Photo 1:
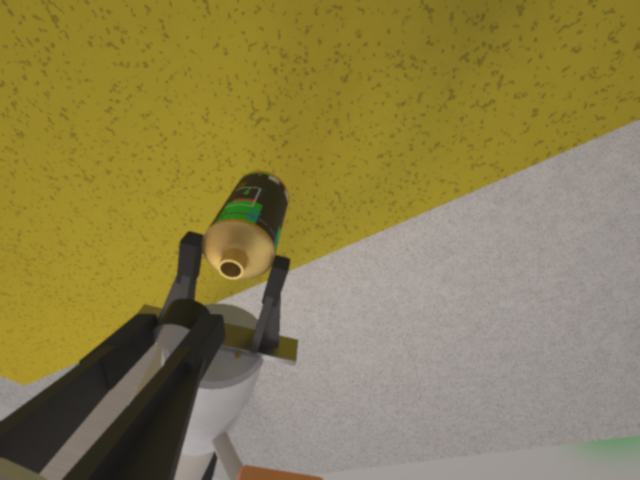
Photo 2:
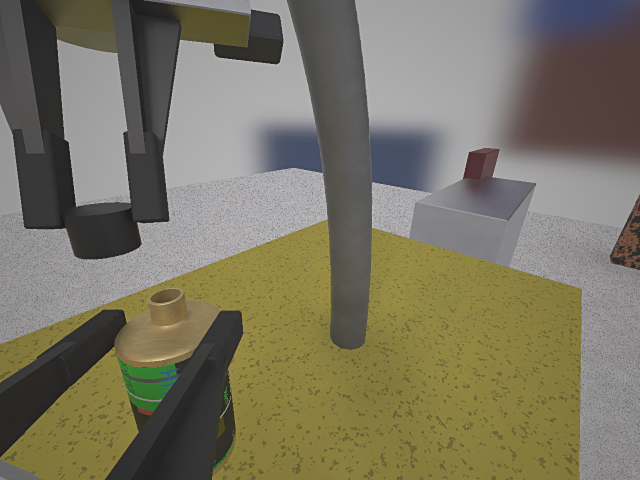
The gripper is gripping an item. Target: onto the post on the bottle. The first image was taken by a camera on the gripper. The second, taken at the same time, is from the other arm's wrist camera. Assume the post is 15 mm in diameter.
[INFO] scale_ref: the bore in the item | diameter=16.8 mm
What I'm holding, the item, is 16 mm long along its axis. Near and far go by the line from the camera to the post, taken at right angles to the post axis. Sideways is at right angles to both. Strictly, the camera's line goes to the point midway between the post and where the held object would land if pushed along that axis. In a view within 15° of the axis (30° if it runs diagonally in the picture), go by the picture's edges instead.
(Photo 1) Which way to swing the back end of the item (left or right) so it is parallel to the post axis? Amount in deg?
0°
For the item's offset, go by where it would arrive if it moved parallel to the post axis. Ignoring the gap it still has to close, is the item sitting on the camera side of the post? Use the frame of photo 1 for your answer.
No
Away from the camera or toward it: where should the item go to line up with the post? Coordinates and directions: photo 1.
Toward it
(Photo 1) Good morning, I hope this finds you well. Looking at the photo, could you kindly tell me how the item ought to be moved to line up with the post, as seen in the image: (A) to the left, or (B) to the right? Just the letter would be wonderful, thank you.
B
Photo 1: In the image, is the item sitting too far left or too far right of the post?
Left
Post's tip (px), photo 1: (230,269)
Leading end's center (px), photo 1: (189,312)
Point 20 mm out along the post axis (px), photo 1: (219,295)
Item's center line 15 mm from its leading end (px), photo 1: (177,337)
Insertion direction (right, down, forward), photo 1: [0.02, -0.57, 0.82]
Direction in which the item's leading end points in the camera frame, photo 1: [0.02, -0.57, 0.82]
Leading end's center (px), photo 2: (109,248)
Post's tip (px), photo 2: (166,295)
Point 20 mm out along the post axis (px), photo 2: (158,254)
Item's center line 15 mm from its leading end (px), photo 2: (100,211)
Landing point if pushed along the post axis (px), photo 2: (124,308)
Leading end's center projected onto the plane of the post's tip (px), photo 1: (208,277)
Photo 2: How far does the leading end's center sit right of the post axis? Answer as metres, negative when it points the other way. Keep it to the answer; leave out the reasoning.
-0.0157
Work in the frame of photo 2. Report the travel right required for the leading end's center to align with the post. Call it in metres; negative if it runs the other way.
0.0157
